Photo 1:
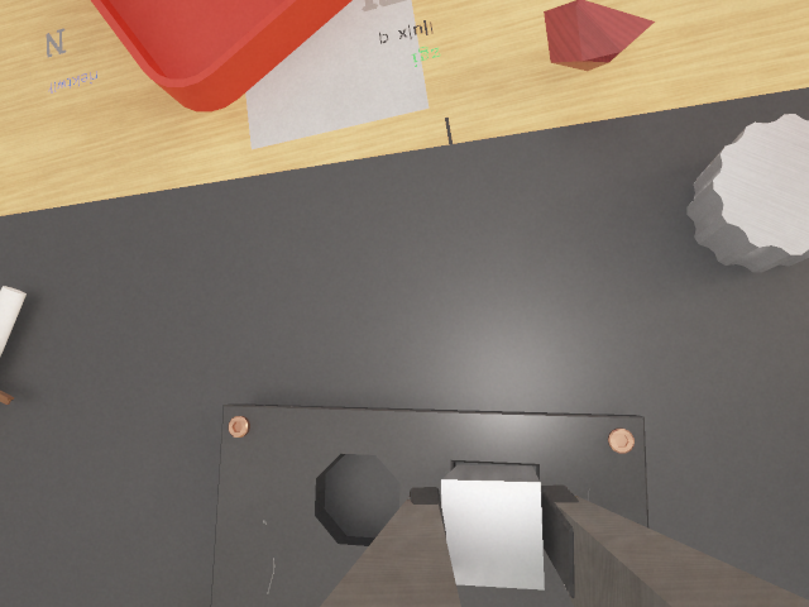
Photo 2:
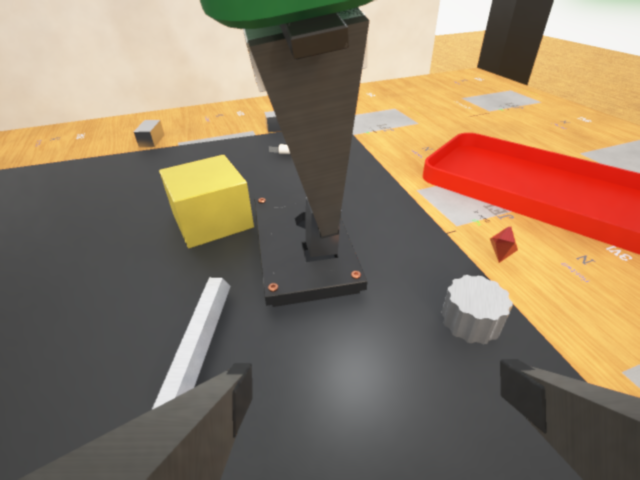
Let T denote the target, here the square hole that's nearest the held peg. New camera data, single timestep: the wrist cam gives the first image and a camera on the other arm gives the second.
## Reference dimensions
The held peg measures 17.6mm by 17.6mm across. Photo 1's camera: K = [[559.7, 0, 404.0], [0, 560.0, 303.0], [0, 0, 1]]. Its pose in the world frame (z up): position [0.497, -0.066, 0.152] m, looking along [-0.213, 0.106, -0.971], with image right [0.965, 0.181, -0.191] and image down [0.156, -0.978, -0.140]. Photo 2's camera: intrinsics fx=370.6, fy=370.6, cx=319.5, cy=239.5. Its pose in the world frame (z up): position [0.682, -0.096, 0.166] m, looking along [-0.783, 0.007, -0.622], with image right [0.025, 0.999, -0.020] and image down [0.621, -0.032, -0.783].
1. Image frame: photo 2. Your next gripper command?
Tilt the held peg's back end 3 deg to the left, pivoting on its tip. Shift the held peg 1.2 mm to the left. Then slide it straight in.

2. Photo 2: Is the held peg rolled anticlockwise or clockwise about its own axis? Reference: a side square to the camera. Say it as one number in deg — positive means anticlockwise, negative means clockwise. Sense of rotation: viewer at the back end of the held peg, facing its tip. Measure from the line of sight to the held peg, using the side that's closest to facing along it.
14
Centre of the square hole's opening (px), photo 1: (494, 507)
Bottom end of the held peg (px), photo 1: (495, 504)
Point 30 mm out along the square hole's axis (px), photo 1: (489, 542)
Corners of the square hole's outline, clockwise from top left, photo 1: (452, 462), (537, 466), (538, 555), (452, 549)
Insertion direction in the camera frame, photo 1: [0.19, 0.14, 0.97]
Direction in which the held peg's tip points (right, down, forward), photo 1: [0.18, 0.19, 0.96]
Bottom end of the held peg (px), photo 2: (321, 246)
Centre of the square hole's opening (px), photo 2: (319, 249)
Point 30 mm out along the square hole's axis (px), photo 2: (318, 211)
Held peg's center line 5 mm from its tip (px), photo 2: (321, 240)
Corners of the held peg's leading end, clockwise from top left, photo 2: (305, 239), (331, 237), (337, 253), (310, 257)
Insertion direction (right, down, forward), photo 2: [0.02, 0.78, 0.62]
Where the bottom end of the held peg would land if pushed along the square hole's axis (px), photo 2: (321, 249)
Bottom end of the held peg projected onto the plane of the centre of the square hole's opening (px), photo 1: (495, 502)
